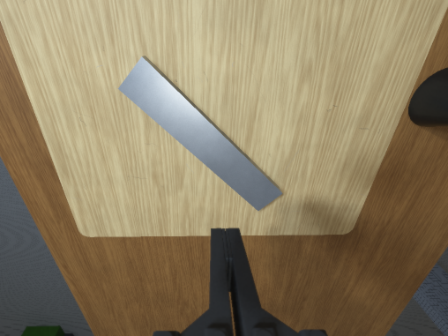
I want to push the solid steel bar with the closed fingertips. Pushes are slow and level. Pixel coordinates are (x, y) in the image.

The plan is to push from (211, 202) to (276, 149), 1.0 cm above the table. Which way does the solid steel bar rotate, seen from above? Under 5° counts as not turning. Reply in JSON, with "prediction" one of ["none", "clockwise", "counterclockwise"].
{"prediction": "counterclockwise"}
